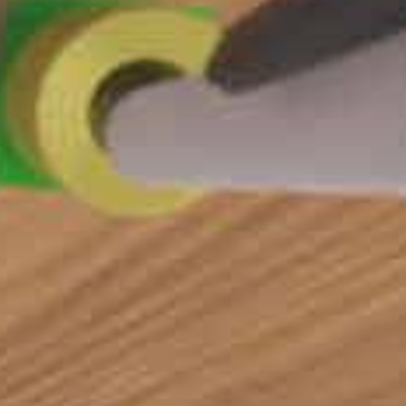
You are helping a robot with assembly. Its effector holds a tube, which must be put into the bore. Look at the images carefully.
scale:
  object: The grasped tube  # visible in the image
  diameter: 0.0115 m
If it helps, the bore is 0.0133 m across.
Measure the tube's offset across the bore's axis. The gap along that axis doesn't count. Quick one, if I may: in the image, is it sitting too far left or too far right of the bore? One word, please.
left
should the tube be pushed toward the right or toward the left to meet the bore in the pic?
toward the right
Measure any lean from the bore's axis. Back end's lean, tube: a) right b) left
b
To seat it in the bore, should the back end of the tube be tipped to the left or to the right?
right
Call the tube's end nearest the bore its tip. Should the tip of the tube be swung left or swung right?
It should be swung left.
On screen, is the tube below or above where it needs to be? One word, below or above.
below
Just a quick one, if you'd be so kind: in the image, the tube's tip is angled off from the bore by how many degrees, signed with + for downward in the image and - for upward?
+6°
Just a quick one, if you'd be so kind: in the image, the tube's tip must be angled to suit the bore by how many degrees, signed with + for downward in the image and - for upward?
-6°
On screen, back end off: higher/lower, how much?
Higher, 6°
